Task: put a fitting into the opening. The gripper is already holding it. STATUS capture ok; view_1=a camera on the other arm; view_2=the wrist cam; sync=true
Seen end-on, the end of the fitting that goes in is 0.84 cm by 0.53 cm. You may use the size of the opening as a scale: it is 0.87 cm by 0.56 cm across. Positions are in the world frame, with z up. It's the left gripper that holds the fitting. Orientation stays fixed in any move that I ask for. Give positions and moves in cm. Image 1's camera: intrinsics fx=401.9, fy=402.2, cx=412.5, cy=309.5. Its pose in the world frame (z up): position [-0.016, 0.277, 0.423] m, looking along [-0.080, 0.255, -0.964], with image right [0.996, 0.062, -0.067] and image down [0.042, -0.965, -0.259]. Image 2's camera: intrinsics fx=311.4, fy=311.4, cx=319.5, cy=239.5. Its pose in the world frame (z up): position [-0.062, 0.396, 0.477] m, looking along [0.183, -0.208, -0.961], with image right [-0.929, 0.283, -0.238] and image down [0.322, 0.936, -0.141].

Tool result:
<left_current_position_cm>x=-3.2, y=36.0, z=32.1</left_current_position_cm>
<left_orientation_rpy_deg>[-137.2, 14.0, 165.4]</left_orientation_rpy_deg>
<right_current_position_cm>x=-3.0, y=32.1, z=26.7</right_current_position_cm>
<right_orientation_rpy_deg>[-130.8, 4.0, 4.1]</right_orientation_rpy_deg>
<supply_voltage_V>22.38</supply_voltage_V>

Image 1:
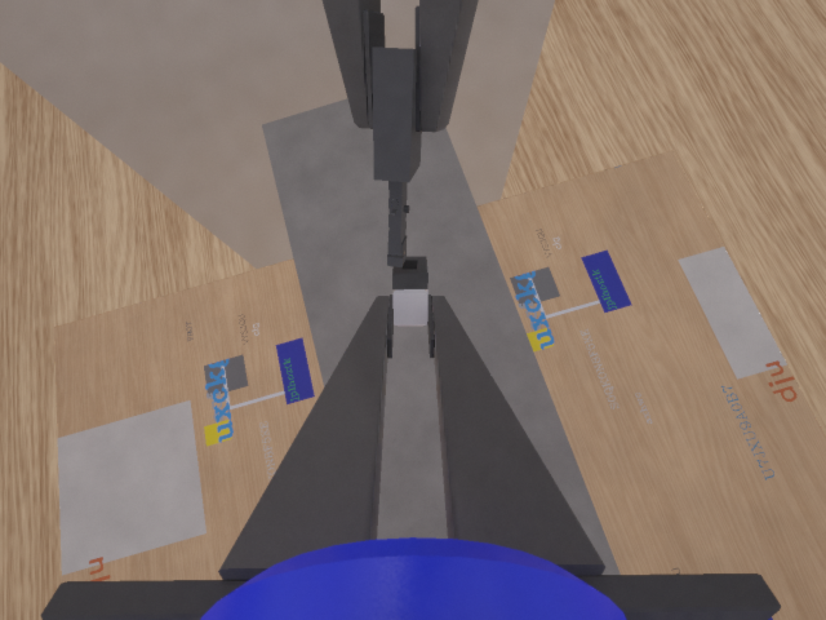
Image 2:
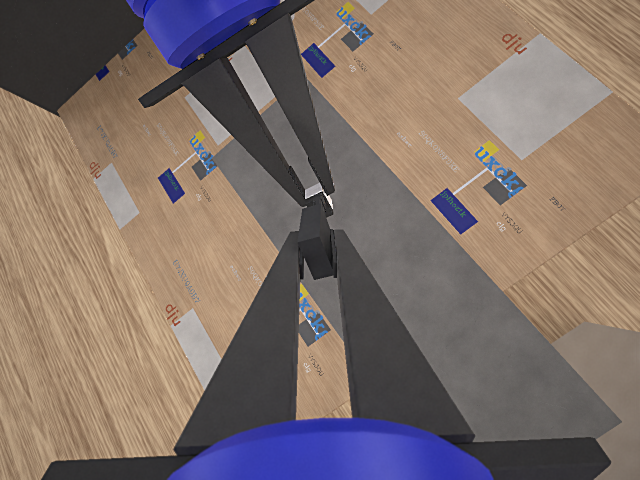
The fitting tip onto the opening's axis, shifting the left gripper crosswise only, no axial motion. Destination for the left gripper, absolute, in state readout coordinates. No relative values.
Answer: x=-2.8, y=36.7, z=31.4
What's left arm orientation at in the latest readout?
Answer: [-137.2, 14.0, 165.4]
